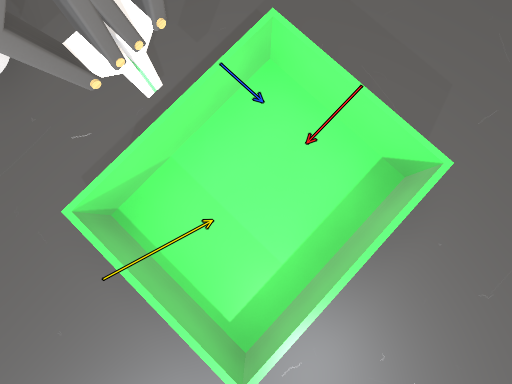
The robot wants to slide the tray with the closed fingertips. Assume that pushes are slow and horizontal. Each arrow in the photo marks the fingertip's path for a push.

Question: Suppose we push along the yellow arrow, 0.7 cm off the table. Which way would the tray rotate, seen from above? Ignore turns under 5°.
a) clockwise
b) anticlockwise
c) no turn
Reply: c
